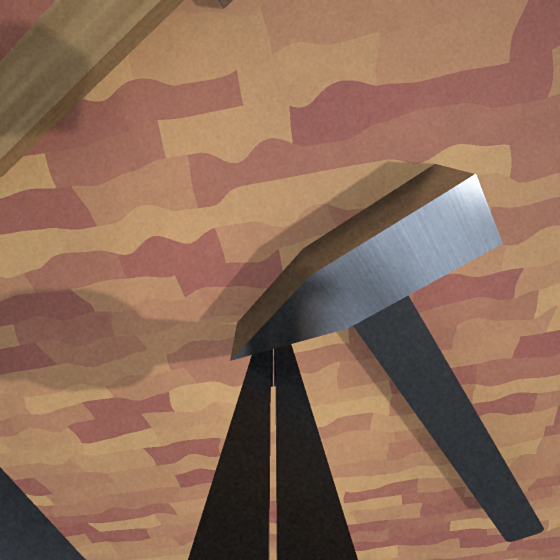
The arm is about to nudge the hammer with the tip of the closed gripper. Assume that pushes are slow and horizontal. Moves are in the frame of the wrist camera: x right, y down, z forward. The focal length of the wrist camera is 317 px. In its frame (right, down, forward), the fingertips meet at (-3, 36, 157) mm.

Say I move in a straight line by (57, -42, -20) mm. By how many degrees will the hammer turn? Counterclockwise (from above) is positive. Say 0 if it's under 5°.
0
